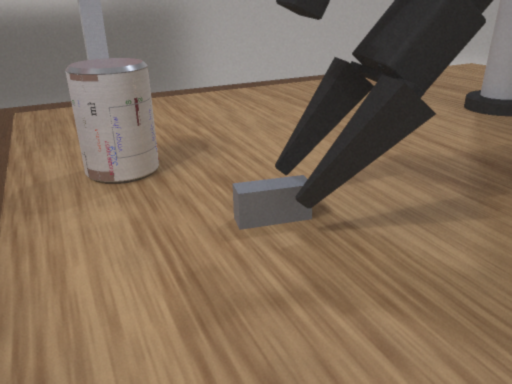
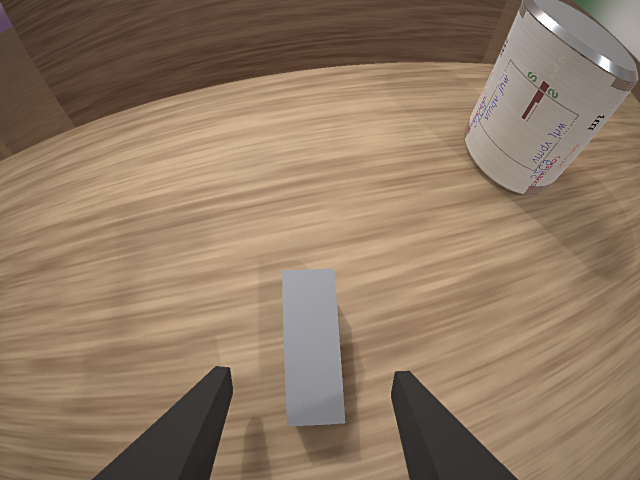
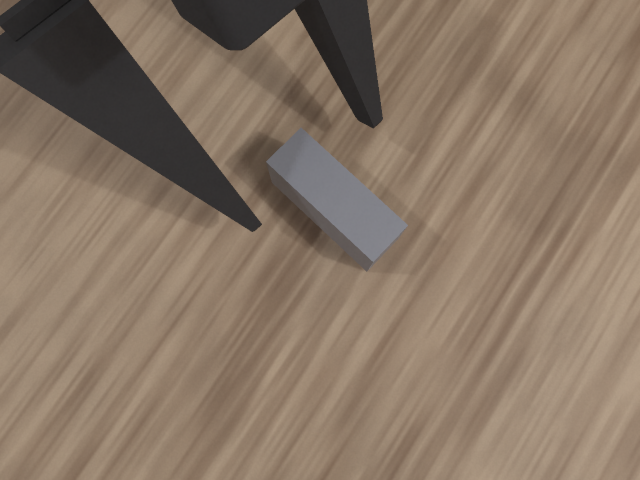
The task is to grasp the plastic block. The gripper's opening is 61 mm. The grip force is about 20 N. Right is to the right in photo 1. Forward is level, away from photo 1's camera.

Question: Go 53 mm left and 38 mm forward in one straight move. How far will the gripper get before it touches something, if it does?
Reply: About 27 mm
